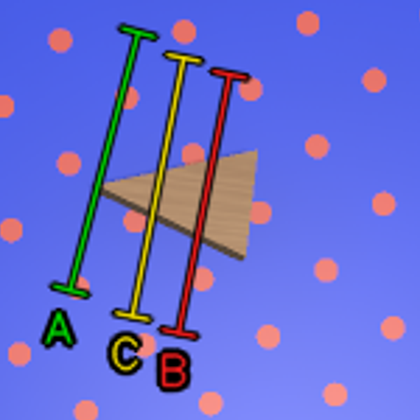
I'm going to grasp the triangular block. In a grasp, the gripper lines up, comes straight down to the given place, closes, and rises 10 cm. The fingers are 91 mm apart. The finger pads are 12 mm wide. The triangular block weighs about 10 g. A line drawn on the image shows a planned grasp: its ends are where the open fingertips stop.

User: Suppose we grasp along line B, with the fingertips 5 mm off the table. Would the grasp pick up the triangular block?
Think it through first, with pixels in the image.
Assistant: Open fingertips: (178, 333) and (229, 74)
Way in: clear.
The fingers overlap it by 13 mm from their tips.
Width at the pads: 29 mm
Once gripped, the pads press on it about 20° from head-on.
Weight: about 10 g
Center of mass: (198, 201), 2 mm horizontally from the middle of where it's gripped
The pads can hold that.
Answer: Yes
